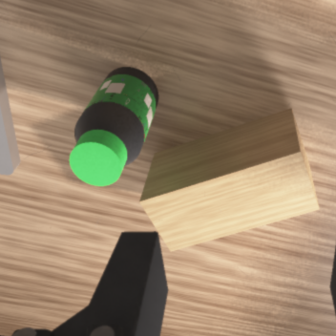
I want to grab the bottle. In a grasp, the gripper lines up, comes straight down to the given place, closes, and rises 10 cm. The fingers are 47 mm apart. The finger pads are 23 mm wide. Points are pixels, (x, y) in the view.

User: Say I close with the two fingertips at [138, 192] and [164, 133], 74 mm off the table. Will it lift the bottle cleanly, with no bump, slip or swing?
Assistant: No.
